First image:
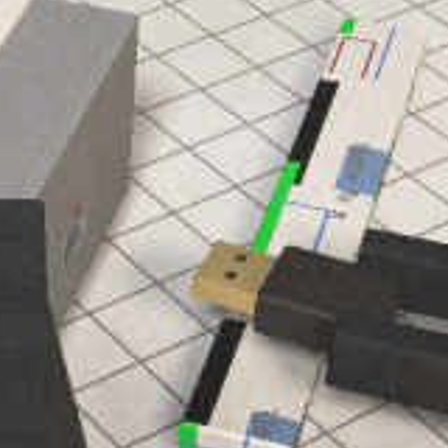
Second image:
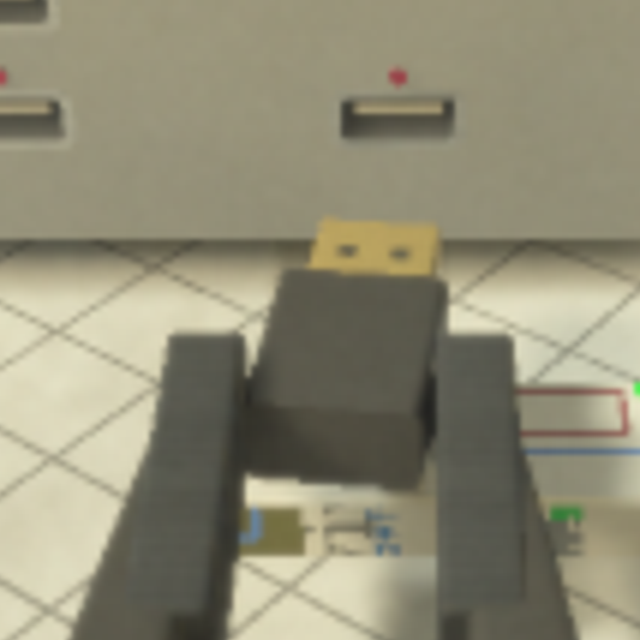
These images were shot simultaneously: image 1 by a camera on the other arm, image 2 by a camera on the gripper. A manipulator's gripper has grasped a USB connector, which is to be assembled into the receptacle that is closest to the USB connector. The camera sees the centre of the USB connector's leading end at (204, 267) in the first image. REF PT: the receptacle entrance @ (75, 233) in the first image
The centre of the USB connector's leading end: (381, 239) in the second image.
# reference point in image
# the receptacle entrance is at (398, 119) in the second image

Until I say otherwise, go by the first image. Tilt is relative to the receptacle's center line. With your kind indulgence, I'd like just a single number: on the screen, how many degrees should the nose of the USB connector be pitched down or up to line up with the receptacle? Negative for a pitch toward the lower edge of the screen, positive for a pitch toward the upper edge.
-4°

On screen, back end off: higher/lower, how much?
Lower, 4°

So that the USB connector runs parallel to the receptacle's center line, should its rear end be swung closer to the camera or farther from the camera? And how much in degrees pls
5° farther

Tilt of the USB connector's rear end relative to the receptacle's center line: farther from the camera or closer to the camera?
Closer

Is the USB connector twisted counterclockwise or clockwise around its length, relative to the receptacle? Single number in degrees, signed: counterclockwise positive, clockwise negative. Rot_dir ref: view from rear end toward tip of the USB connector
0

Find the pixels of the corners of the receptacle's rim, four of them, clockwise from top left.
(86, 201), (85, 224), (64, 265), (65, 242)

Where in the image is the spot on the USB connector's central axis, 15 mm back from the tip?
(285, 291)

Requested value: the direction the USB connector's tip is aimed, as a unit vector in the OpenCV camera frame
[-0.90, -0.28, 0.33]

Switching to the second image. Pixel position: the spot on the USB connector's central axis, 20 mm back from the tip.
(353, 357)

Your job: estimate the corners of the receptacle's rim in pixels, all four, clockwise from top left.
(340, 98), (455, 98), (455, 140), (341, 140)

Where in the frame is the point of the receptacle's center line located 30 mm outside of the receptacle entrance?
(395, 271)

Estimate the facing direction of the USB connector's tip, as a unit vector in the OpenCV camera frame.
[0.11, -0.62, 0.78]

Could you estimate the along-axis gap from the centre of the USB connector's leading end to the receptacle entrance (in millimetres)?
24

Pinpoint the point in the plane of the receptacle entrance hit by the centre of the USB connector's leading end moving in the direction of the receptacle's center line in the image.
(385, 120)

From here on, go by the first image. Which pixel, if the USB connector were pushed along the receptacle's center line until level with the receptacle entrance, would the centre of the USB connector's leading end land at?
(73, 238)
